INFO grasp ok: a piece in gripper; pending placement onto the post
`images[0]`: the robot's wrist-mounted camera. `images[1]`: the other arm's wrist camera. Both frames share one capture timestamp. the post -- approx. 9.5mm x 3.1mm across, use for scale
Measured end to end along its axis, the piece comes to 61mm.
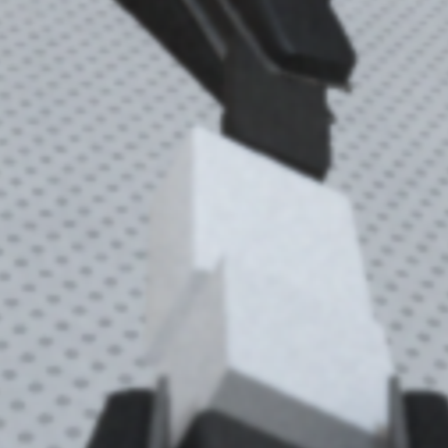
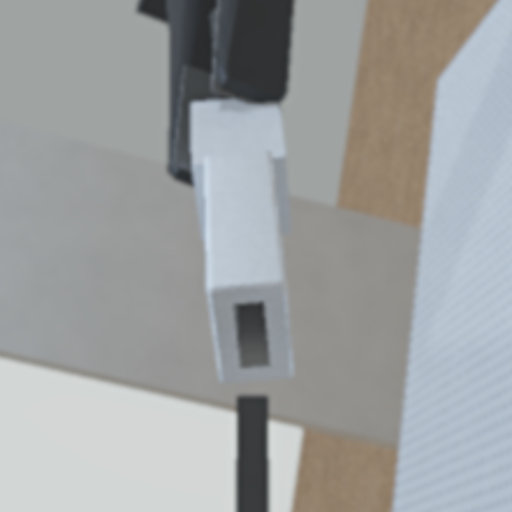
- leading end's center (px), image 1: (250, 201)
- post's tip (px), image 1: (276, 160)
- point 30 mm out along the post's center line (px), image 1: (278, 362)
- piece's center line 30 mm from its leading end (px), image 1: (268, 418)
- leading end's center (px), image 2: (252, 335)
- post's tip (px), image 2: (252, 420)
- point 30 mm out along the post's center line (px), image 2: (252, 221)
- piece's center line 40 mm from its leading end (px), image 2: (237, 122)
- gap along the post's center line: 0.9 cm
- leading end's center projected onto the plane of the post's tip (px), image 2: (252, 405)
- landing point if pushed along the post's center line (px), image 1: (251, 149)

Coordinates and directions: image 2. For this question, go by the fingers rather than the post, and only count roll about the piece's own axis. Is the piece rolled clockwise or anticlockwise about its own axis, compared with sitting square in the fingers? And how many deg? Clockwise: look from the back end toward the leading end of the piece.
clockwise, 28°

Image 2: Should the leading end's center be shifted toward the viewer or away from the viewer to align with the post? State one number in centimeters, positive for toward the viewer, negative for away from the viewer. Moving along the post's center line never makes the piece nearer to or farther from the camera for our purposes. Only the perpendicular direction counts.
-0.2

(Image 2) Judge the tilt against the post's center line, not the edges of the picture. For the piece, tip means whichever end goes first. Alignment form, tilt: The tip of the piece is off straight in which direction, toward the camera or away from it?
The tip is off straight by 2° toward the camera.

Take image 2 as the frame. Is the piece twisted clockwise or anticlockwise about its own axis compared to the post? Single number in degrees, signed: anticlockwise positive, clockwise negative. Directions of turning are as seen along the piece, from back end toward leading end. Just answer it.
-4

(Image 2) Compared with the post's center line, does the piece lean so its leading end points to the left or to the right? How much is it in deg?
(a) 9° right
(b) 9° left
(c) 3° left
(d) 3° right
d
